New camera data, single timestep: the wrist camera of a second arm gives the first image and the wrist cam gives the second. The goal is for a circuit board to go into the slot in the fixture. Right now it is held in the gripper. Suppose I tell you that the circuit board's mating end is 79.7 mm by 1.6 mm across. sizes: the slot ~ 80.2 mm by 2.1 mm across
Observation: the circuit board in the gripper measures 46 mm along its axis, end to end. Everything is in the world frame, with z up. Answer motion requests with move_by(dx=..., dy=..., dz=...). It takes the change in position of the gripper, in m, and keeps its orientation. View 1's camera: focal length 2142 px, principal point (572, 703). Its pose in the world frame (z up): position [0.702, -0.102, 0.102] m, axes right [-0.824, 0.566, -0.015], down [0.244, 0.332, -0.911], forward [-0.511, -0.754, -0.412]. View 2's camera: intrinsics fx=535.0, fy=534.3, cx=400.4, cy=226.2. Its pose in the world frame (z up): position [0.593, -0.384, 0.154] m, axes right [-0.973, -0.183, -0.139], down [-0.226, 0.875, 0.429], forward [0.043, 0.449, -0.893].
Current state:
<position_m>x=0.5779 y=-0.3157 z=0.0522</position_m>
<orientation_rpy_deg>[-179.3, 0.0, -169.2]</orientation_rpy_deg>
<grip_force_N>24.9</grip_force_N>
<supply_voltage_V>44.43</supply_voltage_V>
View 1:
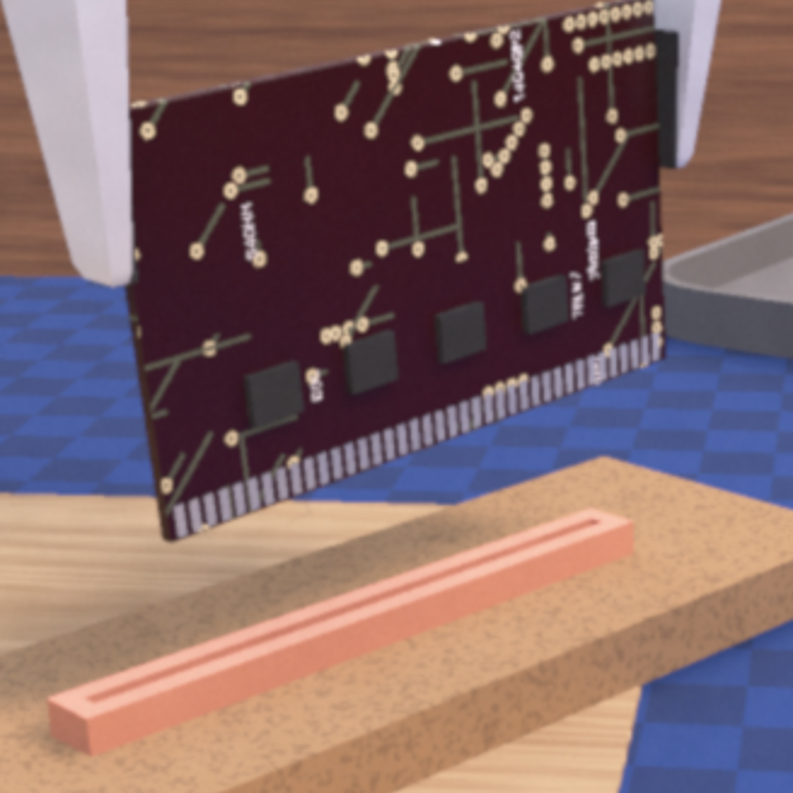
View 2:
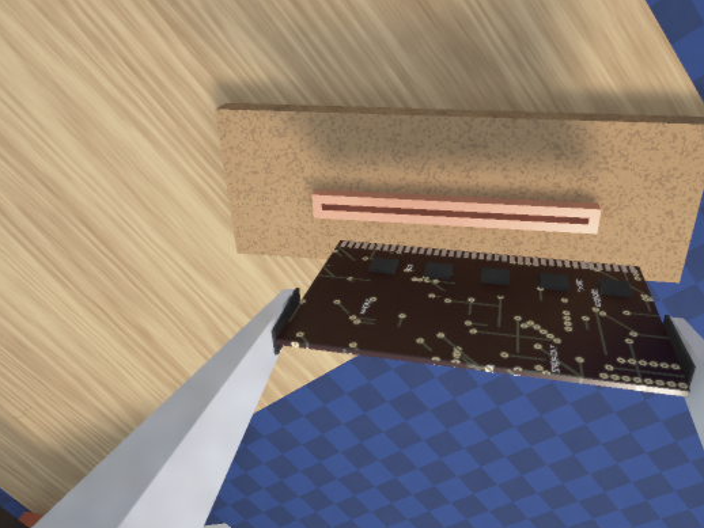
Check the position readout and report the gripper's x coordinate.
0.5779 m
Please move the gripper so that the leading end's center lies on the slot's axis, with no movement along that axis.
move_by(dx=0.0100, dy=-0.0014, dz=0.0000)
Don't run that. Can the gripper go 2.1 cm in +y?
move_by(dx=0.0000, dy=0.0210, dz=0.0000)
